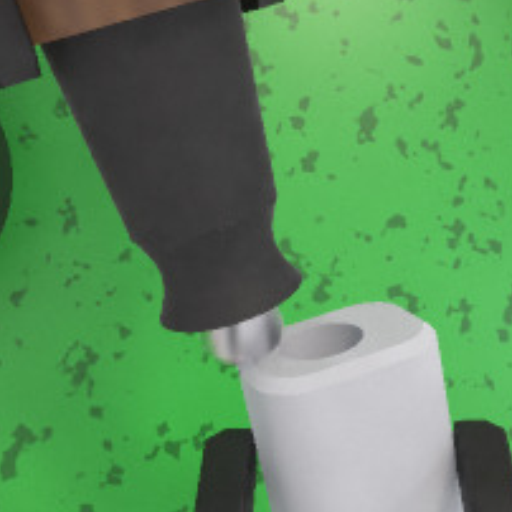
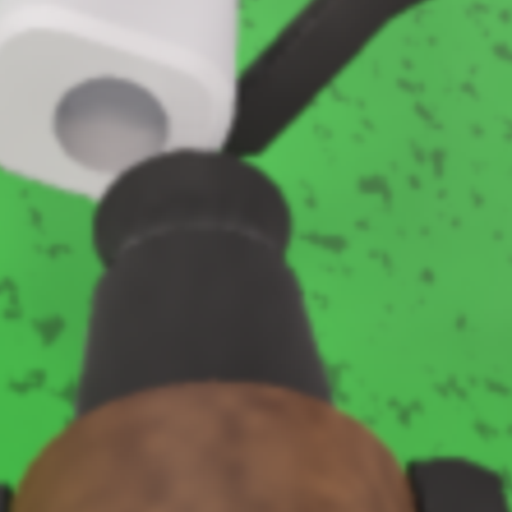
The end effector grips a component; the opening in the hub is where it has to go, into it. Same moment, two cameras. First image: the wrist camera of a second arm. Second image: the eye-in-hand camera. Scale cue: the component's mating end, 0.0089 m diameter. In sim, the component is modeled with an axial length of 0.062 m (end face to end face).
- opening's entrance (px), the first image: (321, 340)
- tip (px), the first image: (247, 347)
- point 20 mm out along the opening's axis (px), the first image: (284, 157)
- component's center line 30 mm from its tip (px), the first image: (157, 70)
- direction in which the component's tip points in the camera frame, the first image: [0.26, 0.91, 0.32]
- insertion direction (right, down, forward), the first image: [0.18, 0.94, 0.28]
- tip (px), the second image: (188, 184)
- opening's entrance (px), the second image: (110, 126)
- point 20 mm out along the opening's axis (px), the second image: (83, 289)
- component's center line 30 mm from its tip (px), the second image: (207, 465)
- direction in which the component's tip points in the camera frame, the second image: [0.00, -0.59, 0.81]
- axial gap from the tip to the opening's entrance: 0.9 mm
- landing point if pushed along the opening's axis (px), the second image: (189, 178)
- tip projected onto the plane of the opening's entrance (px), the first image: (249, 354)

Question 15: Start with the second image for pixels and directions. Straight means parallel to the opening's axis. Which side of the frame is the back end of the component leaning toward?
Right

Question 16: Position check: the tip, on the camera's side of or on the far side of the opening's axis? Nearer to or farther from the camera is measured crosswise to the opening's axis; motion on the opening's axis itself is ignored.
far side

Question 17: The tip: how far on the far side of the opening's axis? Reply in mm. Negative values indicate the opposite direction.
4.0
